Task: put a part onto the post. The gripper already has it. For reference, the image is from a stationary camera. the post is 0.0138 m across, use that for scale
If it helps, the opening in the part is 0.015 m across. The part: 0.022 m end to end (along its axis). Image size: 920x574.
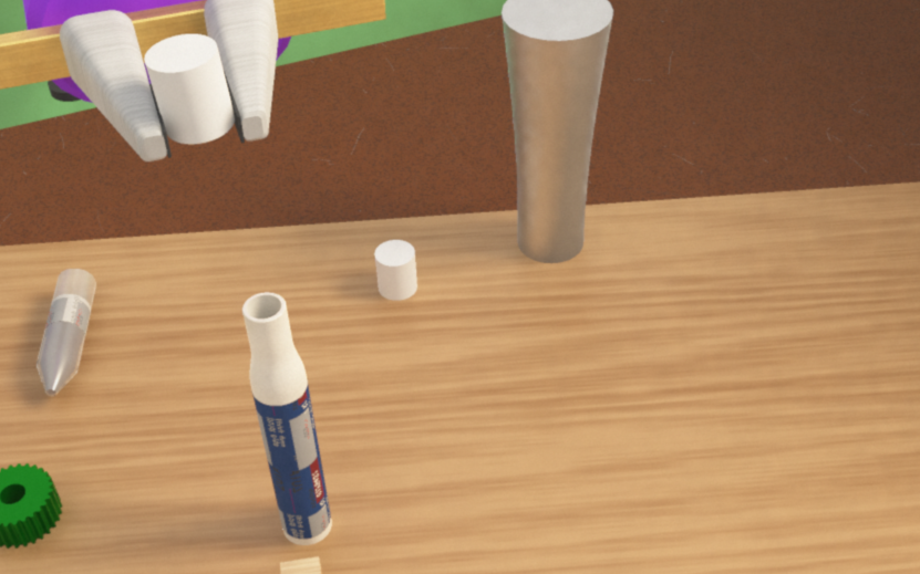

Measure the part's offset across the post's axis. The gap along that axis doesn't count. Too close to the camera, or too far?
Too close.
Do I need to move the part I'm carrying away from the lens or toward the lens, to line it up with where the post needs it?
I need to move it away from the lens.
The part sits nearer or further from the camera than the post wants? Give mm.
Nearer, 14.2 mm.
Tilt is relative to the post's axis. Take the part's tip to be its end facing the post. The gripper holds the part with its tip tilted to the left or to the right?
The tip is tilted to the right.
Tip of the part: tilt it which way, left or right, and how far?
3° to the left
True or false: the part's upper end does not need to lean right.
false
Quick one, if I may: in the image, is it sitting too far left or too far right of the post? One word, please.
left
